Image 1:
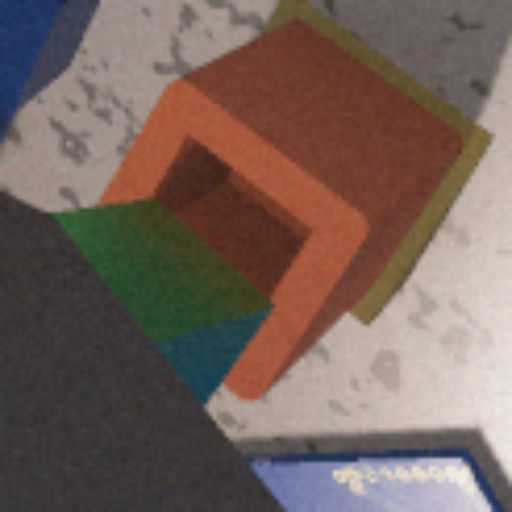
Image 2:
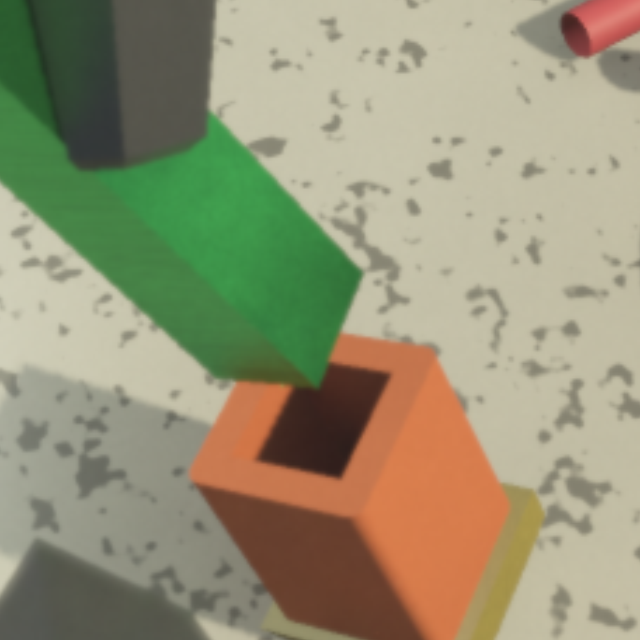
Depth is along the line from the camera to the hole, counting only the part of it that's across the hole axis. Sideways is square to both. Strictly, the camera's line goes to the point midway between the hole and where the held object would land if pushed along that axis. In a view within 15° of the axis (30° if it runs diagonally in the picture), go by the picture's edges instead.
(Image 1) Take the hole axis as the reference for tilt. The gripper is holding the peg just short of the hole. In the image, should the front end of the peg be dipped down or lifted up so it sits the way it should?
up
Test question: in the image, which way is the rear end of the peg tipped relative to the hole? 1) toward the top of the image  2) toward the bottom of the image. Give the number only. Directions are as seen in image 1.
1
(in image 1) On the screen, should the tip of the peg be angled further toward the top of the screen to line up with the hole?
Yes
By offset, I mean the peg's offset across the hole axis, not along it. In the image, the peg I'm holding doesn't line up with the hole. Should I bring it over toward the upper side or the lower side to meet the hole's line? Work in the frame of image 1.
upper
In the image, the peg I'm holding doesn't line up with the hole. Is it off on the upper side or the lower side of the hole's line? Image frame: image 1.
lower
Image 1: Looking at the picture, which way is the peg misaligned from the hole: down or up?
Down
